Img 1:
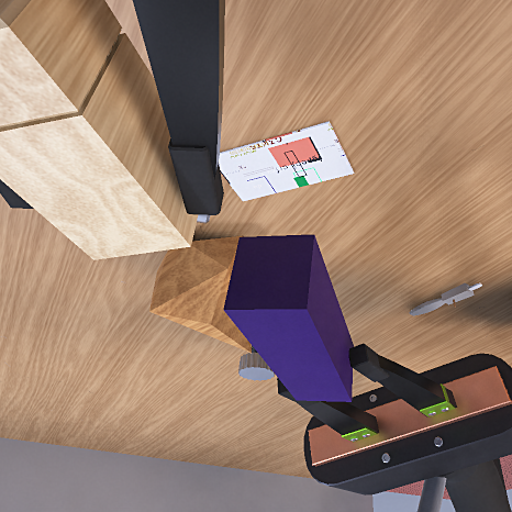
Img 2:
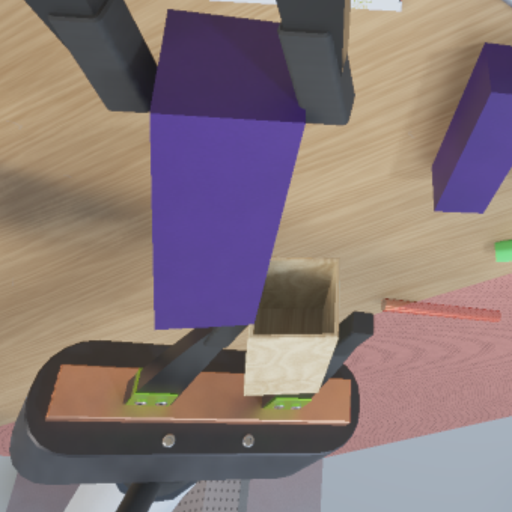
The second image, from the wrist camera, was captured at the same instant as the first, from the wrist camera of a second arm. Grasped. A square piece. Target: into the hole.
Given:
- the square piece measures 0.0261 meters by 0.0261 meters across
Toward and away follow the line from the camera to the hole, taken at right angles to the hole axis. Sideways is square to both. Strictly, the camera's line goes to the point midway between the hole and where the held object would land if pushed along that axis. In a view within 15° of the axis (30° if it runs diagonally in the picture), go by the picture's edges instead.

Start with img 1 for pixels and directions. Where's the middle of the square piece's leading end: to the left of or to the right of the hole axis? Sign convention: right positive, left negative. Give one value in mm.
16.9

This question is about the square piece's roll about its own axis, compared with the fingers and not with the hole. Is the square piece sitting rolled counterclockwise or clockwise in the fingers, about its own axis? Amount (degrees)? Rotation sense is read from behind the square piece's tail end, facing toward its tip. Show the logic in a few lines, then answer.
Across its tip, its midline runs from (231, 271) to (310, 269)
Square in the fingers, that would run from (230, 280) to (310, 260)
So it's rolled about 14° counterclockwise
Answer: 14° counterclockwise

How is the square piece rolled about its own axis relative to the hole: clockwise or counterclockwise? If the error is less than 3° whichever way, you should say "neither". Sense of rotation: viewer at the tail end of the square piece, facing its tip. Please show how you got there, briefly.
Across its tip, its midline runs from (231, 271) to (310, 269)
Matched to the hole, that would run from (231, 274) to (311, 266)
So it's rolled about 4° counterclockwise
Answer: Counterclockwise

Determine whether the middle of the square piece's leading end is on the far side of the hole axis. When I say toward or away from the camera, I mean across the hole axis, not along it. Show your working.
Img 1: tip at (270, 270), hole at (155, 211)
Img 2: tip at (209, 284), hole at (297, 296)
Let g be the gap along the axis, d the offset away from img 1's camera, and s the offset to the right in img 1
s ≈ 16.9 mm
In img 1 it looks 36.5 mm out along the axis: 0.77 g - 0.64 d + 0.05 s = 36.5
In img 2 it looks 0.5 mm out along the axis: 0.37 g + 0.8 d + 0.47 s = 0.5
Solving: g = 27.9 mm, d = -22.2 mm
Answer: No

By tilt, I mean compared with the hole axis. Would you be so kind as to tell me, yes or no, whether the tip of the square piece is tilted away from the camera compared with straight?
No

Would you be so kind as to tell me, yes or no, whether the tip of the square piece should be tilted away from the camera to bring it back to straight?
Yes
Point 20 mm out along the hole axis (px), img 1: (186, 248)
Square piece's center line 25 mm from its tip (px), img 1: (289, 304)
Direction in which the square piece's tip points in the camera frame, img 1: [-0.17, -0.63, -0.76]
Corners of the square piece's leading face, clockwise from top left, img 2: (165, 244), (256, 243), (253, 324), (154, 330)
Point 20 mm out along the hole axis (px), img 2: (302, 272)
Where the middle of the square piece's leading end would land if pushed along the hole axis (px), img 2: (210, 317)
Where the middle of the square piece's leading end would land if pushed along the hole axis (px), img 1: (238, 219)

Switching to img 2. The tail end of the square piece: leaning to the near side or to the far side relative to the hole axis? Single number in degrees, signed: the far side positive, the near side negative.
1

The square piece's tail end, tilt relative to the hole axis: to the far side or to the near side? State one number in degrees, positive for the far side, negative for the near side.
1

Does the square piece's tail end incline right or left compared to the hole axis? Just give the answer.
Right

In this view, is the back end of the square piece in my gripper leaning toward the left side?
No
